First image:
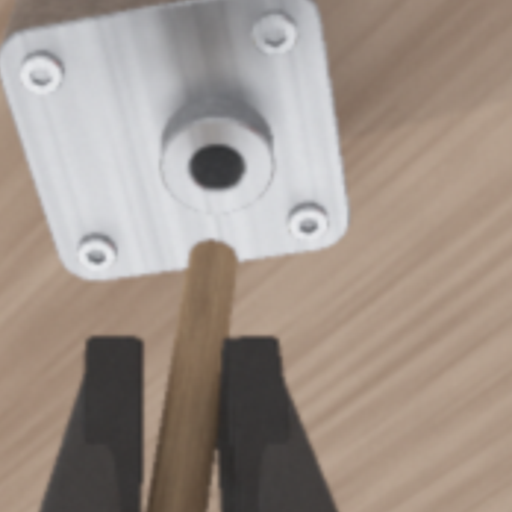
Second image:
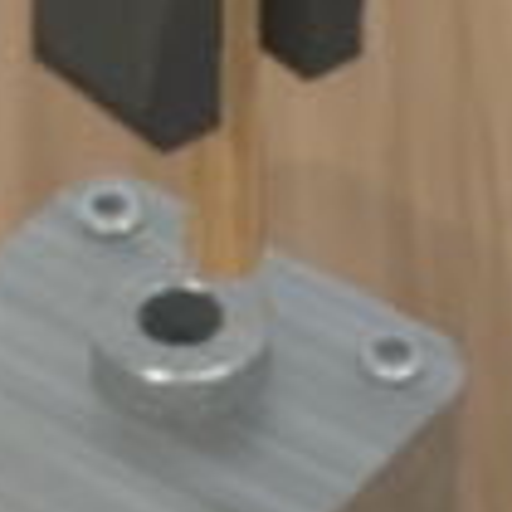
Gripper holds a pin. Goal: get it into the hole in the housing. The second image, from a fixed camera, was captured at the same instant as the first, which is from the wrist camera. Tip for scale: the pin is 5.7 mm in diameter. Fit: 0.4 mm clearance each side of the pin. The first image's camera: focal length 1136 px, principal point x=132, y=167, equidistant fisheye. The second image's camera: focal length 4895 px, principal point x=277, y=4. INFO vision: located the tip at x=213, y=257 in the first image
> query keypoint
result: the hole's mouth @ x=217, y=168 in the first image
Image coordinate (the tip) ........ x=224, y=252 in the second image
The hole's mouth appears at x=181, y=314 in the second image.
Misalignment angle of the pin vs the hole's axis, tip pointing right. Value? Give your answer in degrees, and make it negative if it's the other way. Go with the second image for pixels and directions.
1.5

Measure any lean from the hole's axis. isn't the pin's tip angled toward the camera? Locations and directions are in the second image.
no

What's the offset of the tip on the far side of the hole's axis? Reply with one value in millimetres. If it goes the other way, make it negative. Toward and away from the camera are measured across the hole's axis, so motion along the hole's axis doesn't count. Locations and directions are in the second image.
-4

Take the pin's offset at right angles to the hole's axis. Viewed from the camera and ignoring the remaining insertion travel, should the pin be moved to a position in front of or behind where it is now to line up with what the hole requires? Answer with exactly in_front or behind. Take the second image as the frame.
behind
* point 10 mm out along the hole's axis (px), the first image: x=217, y=218
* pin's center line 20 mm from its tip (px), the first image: x=194, y=388
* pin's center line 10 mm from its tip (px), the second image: x=221, y=161
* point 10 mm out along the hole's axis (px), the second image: x=180, y=217
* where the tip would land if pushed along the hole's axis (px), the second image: x=224, y=352
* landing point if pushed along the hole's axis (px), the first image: x=213, y=204
